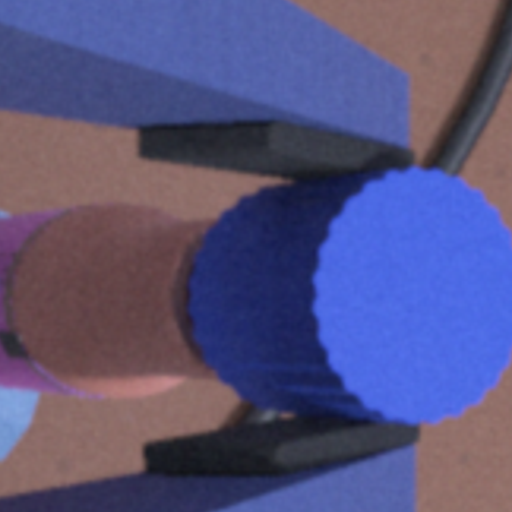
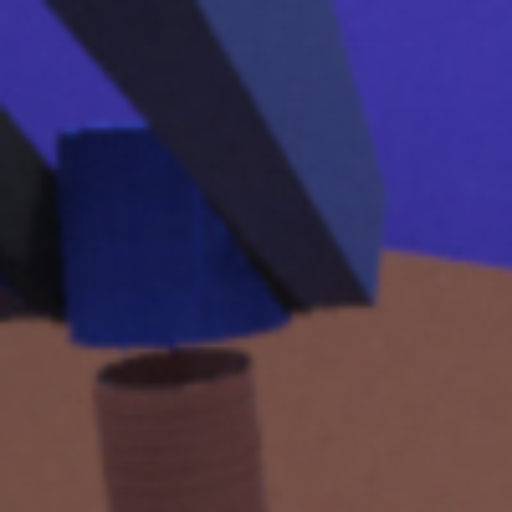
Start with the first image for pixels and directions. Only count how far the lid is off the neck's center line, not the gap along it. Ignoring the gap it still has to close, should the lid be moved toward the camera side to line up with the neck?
Yes
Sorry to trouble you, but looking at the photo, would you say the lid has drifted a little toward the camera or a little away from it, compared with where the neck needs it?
away
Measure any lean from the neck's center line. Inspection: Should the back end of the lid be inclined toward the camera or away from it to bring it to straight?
The back end should be inclined 5° toward the camera.
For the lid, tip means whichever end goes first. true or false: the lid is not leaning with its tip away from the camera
true
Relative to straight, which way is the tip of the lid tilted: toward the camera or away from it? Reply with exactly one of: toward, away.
toward
